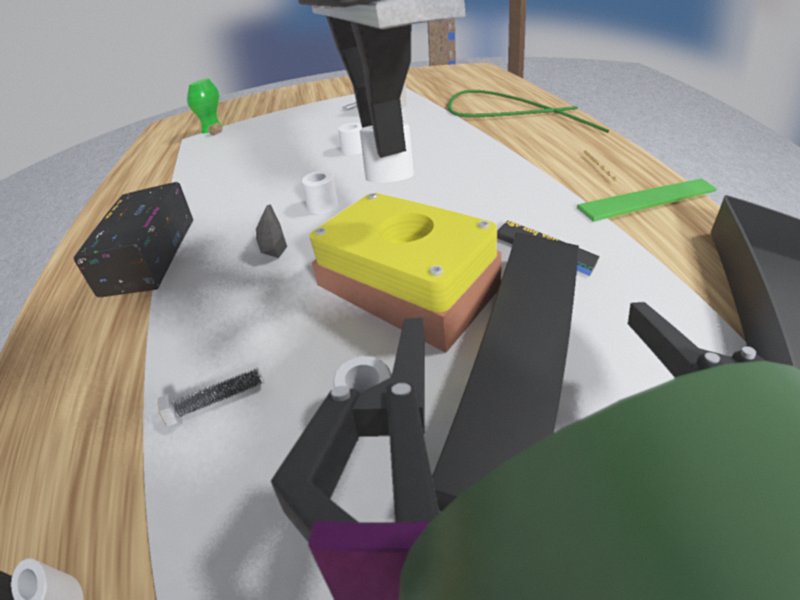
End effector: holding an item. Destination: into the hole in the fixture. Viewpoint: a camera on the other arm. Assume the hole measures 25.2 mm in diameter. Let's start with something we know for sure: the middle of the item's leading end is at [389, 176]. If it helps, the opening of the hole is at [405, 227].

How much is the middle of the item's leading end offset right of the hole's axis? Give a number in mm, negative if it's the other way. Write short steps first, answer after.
Leading end at [389, 176], hole at [405, 227]
Gap along the axis ≈ 24.6 mm
Pushed straight in, it lands at [397, 225]
Its miss has a component of 8.6 px left
Scale that way ≈ 2.25 px/mm
Offset = 8.6 / 2.25 = 3.8 mm
Final answer: -3.8

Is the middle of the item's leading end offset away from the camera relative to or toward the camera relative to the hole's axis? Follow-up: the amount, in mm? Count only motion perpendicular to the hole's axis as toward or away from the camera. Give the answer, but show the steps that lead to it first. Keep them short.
Leading end at [389, 176], hole at [405, 227]
Gap along the axis ≈ 24.6 mm
Pushed straight in, it lands at [397, 225]
Its miss has a component of 2.5 px away from the camera
Scale that way ≈ 1.14 px/mm
Offset = 2.5 / 1.14 = 2.2 mm
Final answer: Away, 2.2 mm

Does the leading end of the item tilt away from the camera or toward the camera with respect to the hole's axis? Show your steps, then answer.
If it were straight, the item would be seen about 67° from end-on
It's seen about 77° from end-on
Its tail end leans 77 - 67 = 10° away from the camera, so its leading end points toward the camera
Final answer: Toward
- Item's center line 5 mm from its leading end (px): [388, 164]
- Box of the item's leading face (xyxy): [365, 170, 413, 182]
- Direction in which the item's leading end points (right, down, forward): [0.10, 0.86, 0.50]
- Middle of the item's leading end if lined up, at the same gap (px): [398, 176]
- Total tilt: 11°
